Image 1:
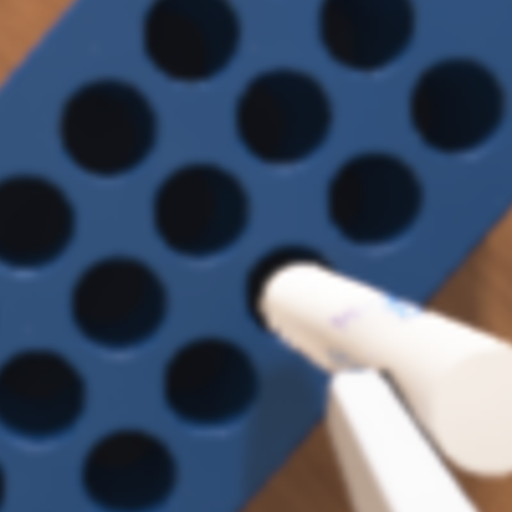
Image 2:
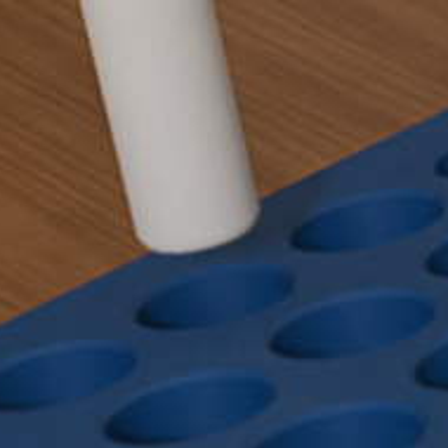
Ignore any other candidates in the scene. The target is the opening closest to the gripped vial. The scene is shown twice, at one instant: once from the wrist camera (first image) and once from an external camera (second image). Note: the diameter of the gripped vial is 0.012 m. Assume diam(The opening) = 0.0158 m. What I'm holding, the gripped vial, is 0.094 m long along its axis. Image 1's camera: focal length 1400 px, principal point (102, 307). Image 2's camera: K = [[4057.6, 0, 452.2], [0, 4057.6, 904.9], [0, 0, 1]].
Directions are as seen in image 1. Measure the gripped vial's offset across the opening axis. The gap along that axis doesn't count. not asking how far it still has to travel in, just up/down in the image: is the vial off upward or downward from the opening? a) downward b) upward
a
